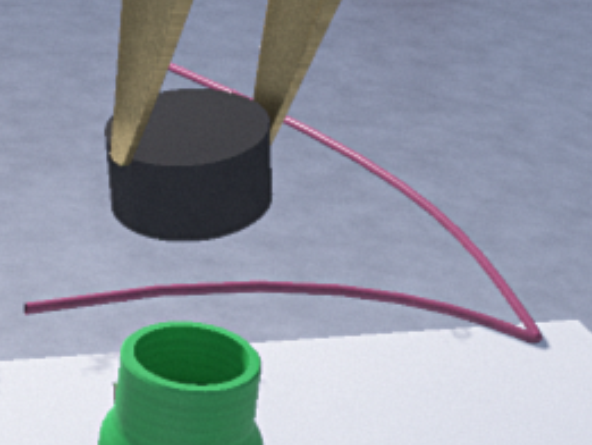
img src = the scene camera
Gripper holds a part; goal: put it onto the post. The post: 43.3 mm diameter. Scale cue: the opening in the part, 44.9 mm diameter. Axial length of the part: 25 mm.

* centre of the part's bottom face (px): [191, 199]
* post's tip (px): [191, 354]
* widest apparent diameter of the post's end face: 137 px
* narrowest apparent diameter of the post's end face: 68 px
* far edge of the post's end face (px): [195, 322]
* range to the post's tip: 51.7 cm
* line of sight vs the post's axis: 60.9°
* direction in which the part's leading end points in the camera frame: [0.05, 0.92, 0.39]
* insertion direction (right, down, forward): [-0.11, 0.95, 0.28]
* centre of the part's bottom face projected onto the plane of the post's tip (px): [174, 348]
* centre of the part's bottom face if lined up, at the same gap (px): [209, 205]
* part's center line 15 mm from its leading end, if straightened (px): [197, 152]
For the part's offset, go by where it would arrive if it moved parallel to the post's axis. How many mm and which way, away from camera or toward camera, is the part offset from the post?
2 mm away from the camera.
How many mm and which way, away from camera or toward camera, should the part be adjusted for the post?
2 mm toward the camera.
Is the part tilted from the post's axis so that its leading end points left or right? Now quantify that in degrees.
9.0° right
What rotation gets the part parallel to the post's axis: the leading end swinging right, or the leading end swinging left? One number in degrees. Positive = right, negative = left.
-9.0
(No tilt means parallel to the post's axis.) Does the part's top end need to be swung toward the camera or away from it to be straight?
The top end needs to be swung away from the camera.
